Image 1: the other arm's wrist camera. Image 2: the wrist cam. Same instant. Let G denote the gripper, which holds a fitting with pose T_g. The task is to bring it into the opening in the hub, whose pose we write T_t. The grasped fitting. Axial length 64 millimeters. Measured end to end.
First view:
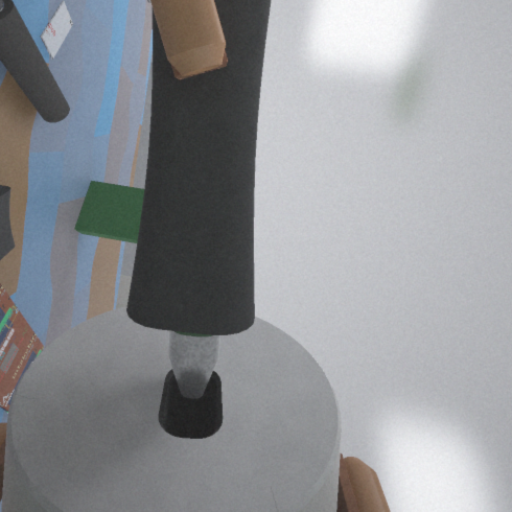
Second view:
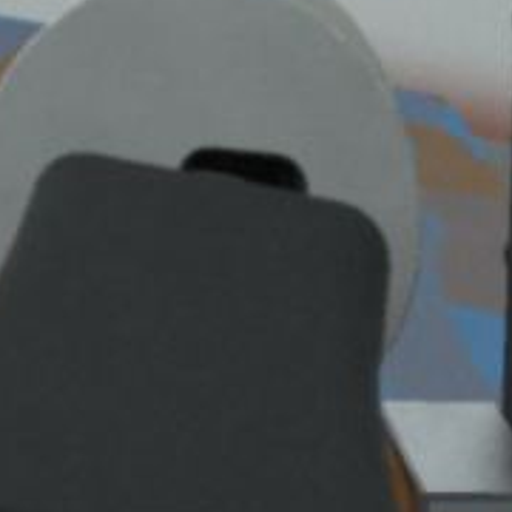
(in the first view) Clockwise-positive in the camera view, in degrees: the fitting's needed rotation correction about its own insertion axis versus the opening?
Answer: -4°
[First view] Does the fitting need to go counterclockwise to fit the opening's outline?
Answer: Yes
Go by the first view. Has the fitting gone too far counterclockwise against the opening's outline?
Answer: No
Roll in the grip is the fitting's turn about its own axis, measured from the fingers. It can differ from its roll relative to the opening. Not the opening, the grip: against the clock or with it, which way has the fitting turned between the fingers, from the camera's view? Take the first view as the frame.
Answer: with
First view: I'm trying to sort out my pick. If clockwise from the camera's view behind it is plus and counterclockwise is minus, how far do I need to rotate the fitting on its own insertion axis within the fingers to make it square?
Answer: -5°
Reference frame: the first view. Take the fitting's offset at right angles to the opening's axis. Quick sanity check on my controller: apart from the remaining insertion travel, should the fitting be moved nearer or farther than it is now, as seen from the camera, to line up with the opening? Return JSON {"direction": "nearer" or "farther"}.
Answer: {"direction": "nearer"}
